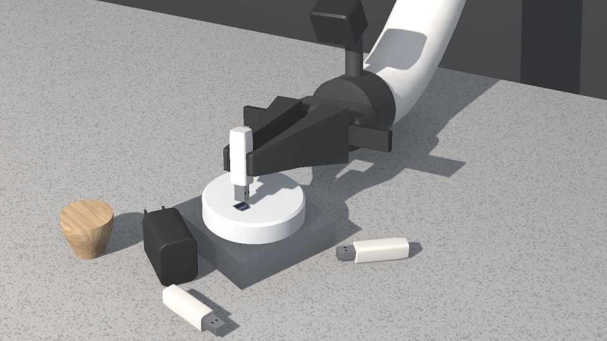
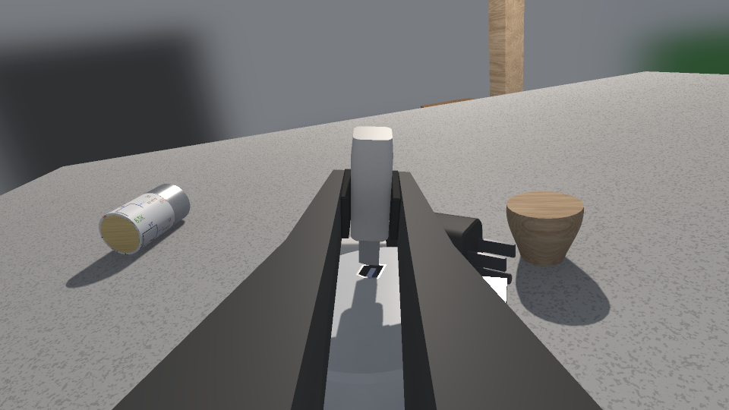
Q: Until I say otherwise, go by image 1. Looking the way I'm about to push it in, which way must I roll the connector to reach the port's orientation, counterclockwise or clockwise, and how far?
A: Clockwise, 18°.

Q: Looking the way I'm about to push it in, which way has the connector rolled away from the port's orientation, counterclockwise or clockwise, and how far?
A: Counterclockwise, 18°.

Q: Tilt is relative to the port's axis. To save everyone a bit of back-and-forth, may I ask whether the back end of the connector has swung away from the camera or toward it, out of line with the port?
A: Away

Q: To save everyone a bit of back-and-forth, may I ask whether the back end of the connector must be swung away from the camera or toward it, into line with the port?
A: Toward
